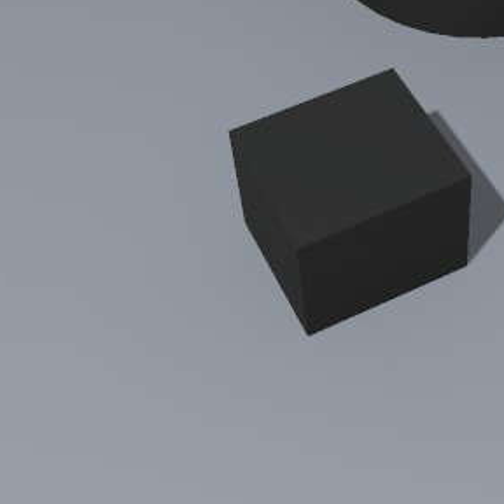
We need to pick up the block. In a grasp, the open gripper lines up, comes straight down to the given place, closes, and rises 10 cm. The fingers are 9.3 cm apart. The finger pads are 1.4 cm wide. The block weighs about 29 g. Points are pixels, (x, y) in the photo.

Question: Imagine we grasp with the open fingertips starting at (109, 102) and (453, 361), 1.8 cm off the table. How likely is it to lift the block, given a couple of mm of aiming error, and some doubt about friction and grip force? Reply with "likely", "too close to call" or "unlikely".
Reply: too close to call
